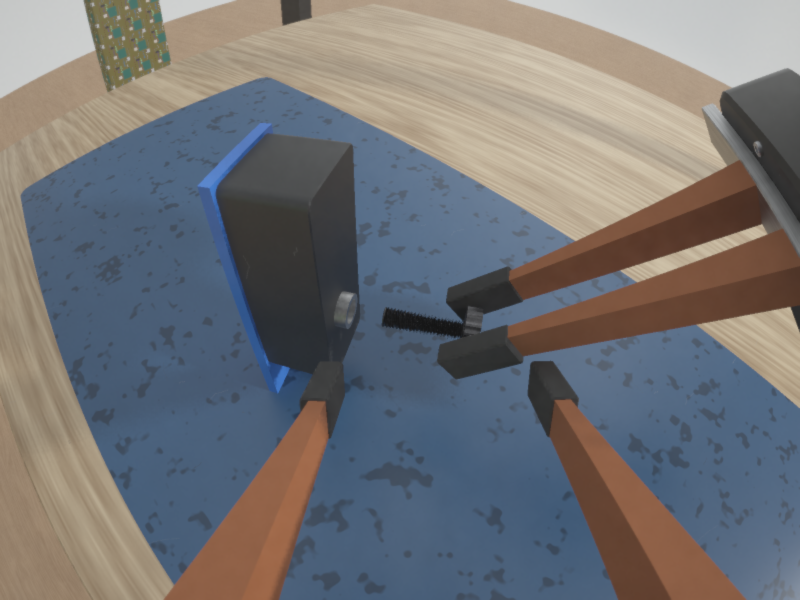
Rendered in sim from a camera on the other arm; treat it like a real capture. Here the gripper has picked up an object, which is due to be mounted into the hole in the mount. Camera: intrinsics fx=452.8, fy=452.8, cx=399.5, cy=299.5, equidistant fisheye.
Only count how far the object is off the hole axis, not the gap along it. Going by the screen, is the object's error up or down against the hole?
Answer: The error is up on the screen.
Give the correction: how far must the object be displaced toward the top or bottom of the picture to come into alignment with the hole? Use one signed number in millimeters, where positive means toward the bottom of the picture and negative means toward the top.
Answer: +0.8 mm
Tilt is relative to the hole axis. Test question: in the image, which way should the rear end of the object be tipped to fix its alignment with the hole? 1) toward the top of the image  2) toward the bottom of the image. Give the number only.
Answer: 2
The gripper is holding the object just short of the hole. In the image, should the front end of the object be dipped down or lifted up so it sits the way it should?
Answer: up
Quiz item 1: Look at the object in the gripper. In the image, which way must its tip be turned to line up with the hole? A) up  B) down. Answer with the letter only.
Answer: A
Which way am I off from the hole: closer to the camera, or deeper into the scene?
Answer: Deeper into the scene.
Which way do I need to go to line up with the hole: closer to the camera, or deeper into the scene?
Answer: Closer to the camera.
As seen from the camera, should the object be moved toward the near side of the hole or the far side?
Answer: near
